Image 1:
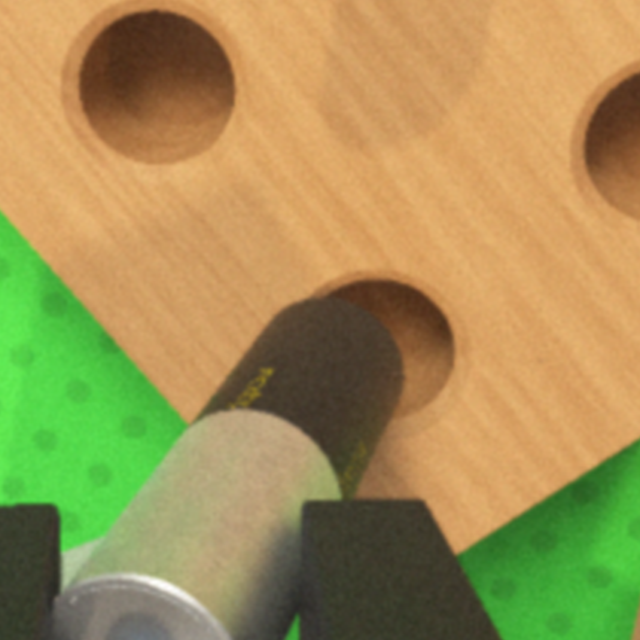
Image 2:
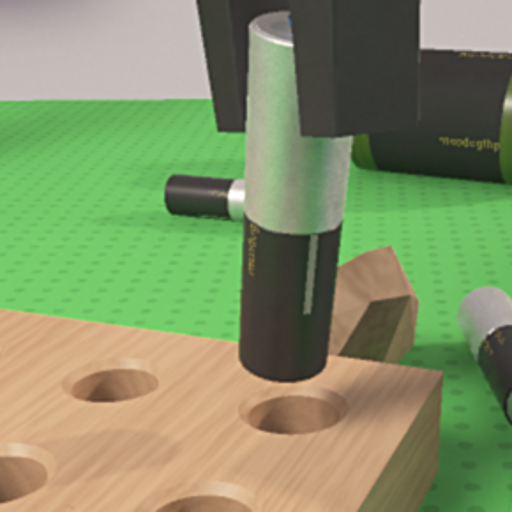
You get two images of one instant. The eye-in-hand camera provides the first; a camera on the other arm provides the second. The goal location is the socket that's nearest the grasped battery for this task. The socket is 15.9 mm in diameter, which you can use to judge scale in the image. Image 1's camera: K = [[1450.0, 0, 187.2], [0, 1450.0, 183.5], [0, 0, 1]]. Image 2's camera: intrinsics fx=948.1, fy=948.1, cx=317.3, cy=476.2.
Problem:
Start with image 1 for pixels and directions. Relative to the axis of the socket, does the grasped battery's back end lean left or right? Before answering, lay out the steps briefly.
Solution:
Tip at (330,366)
30 mm back along its center line: (234,522)
If it were straight, that would be at (313,531)
The difference has a component of 79.8 px left
At about 13.39 px/mm, that's 79.8 / 13.39 = 6.0 mm
Its back end leans asin(6.0 / 30) = 12° that way, so its tip points right
So: Left
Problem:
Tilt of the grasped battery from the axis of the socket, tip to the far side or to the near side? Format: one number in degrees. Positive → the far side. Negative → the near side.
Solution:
-1
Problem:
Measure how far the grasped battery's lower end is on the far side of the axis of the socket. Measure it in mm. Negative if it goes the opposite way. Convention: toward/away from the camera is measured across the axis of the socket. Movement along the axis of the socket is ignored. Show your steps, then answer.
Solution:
Image 1: tip at (330,366), socket at (377,356)
Image 2: tip at (282,358), socket at (293,408)
Let g be the gap along the axis, d the offset away from image 1's camera, and s the offset to the right in image 1
s ≈ -4.5 mm
In image 1 it looks 1.1 mm out along the axis: 0.4 g + 0.92 d + 0.03 s = 1.1
In image 2 it looks 7.9 mm out along the axis: 0.89 g + 0.2 d + 0.41 s = 7.9
Solving: g = 11.8 mm, d = -3.8 mm
So: -3.8
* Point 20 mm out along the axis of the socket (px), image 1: (374,446)
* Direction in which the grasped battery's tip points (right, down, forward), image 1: [0.33, -0.28, 0.90]
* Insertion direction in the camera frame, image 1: [0.13, -0.29, 0.95]
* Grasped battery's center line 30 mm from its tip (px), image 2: (296,179)
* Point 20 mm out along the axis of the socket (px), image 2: (289,297)
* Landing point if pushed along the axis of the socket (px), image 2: (285,424)
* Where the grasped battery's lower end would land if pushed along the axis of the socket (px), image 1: (335,319)
